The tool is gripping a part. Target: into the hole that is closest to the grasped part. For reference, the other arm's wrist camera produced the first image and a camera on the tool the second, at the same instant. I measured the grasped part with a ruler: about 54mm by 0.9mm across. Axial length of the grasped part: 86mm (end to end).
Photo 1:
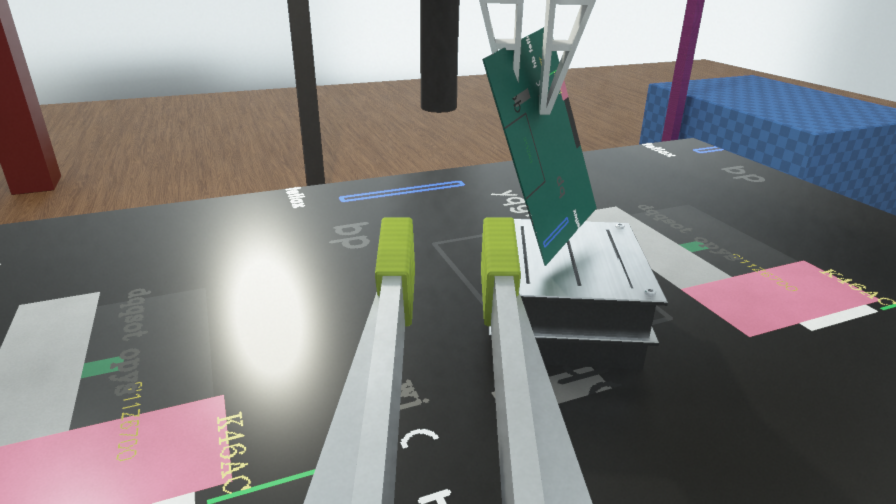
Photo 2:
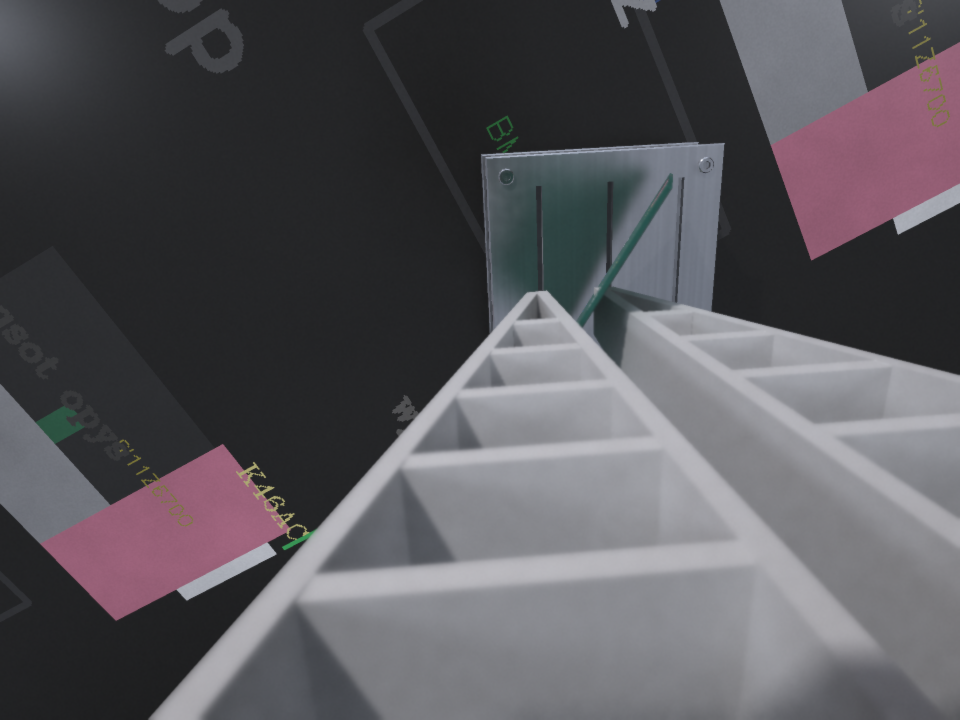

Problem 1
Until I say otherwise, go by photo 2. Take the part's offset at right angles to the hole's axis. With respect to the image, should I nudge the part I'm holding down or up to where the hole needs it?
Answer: down
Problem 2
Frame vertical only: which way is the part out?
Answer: Toward the top
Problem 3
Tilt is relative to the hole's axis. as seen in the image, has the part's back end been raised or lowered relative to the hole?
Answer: it's been raised.
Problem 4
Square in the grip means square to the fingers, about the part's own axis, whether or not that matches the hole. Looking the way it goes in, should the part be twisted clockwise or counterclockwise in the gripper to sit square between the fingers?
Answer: It should be twisted counterclockwise in the gripper.
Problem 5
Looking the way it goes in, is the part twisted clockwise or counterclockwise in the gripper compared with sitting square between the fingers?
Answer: It's twisted clockwise in the gripper.
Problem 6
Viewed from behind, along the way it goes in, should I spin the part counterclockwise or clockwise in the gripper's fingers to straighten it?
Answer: counterclockwise
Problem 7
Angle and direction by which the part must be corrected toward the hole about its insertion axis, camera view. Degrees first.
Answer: 31.4° counterclockwise
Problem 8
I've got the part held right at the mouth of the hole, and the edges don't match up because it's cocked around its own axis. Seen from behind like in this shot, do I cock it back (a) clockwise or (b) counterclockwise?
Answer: b
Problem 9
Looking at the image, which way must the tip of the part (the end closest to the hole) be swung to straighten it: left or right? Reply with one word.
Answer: left
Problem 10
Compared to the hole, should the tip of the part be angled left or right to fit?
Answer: Left.
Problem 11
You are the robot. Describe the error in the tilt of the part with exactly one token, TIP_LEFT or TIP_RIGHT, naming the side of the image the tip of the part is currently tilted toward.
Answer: TIP_RIGHT
